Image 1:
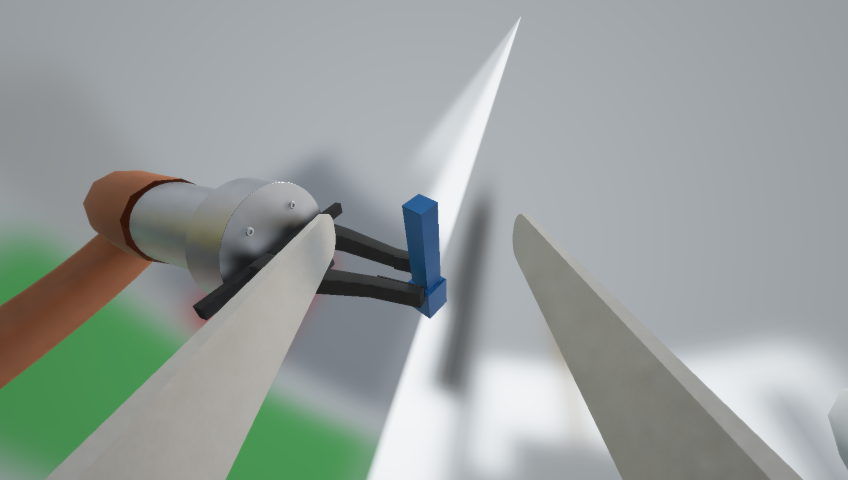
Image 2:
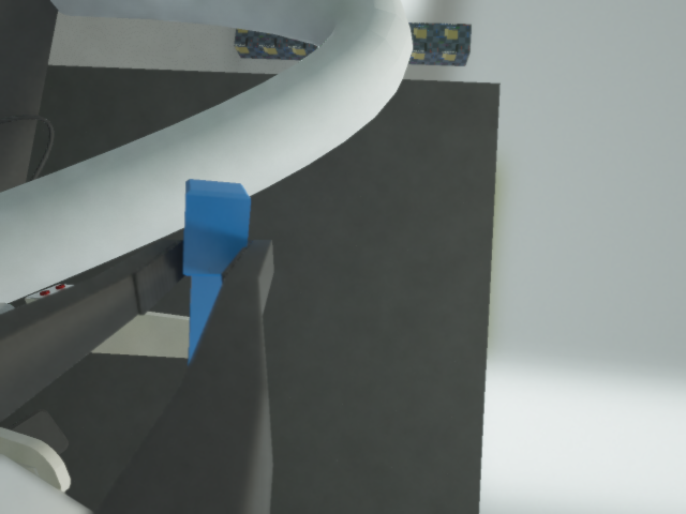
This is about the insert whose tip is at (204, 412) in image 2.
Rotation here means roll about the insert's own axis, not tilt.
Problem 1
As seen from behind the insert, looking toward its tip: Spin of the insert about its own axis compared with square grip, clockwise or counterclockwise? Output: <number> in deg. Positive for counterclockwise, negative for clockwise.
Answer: +20
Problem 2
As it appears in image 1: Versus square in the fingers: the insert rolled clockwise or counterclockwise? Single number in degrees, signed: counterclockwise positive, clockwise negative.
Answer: -20
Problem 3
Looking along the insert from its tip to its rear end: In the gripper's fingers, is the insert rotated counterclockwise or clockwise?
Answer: clockwise
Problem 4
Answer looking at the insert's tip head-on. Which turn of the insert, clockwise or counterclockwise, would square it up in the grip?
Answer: counterclockwise
